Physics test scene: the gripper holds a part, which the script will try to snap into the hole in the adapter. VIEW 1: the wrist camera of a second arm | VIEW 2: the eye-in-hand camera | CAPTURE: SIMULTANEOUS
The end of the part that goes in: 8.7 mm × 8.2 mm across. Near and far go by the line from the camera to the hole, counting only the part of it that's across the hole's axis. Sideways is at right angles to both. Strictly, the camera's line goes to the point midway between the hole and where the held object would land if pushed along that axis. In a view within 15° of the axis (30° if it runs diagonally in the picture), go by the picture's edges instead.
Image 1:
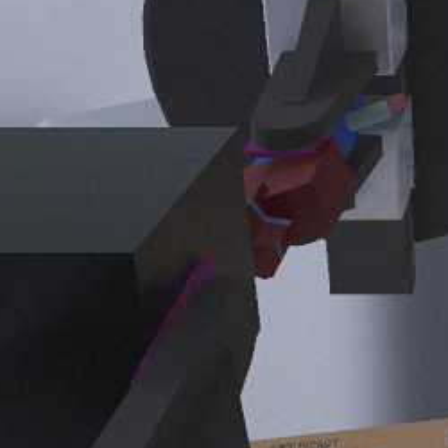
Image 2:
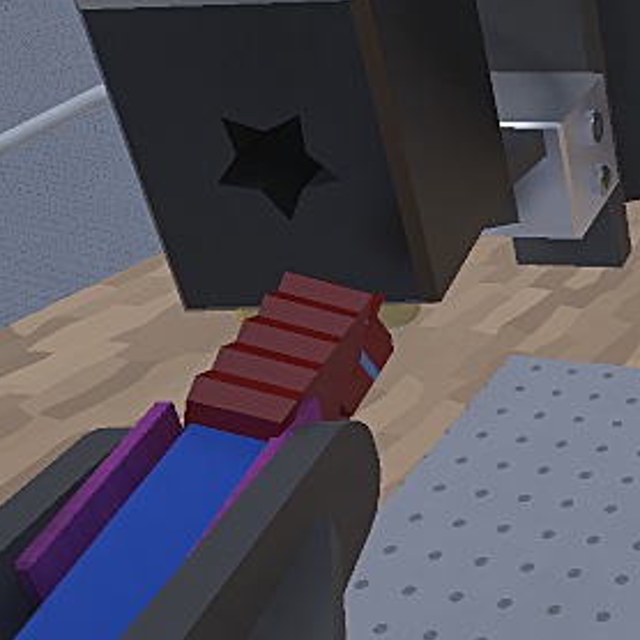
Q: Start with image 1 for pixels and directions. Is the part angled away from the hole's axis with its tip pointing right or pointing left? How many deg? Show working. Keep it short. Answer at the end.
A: Tip at (242, 258)
20 mm back along its center line: (289, 177)
If it were straight, that would be at (290, 179)
The difference has a component of 1.0 px left
At about 7.36 px/mm, that's 1.0 / 7.36 = 0.1 mm
Its back end leans asin(0.1 / 20) = 0° that way
=> 0 degrees
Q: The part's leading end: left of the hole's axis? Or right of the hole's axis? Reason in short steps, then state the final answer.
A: Tip at (242, 258), hole at (107, 235)
Gap along the axis ≈ 6.1 mm
Pushed straight in, it lands at (223, 288)
Its miss has a component of 125.3 px right
Scale that way ≈ 9.49 px/mm
Offset = 125.3 / 9.49 = 13.2 mm
=> Right
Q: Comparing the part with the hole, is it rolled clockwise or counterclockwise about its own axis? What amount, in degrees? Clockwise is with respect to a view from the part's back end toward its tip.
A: Clockwise, 21 degrees
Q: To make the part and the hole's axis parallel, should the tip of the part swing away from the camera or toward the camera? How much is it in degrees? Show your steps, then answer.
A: Tip at (242, 258)
20 mm back along its center line: (289, 177)
If it were straight, that would be at (290, 179)
The difference has a component of 1.0 px toward the camera
At about 6.56 px/mm, that's 1.0 / 6.56 = 0.2 mm
Its back end leans asin(0.2 / 20) = 1° that way, so its tip points away from the camera
=> Toward, 1 degree
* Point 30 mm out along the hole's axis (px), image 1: (209, 123)
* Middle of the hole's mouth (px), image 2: (274, 163)
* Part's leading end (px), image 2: (352, 314)
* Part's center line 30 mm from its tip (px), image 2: (150, 595)
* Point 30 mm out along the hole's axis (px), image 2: (48, 385)
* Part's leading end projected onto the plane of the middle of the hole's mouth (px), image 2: (379, 275)
